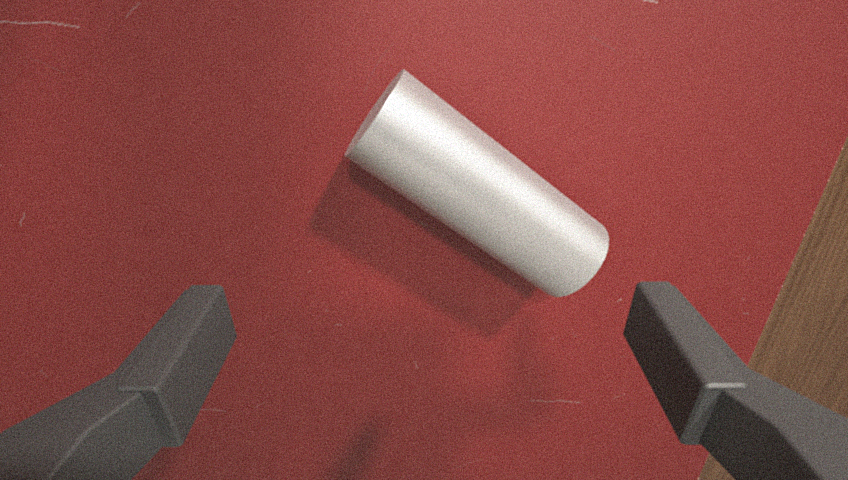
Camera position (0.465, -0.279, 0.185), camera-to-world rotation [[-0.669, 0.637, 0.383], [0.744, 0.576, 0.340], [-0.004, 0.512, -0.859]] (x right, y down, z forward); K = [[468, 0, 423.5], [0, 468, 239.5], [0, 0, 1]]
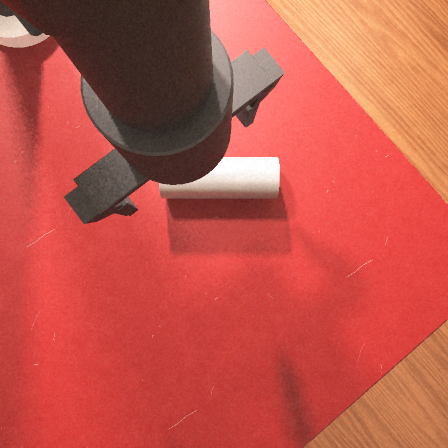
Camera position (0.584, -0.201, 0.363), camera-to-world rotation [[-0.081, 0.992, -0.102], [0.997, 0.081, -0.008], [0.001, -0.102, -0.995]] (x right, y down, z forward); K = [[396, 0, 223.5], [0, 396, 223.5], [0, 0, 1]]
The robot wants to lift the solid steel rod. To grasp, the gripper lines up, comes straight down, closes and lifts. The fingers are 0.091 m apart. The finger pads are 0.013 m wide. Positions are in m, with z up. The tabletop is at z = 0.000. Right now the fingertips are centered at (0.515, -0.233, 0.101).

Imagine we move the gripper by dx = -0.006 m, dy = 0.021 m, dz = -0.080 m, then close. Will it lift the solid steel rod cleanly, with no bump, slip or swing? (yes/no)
no
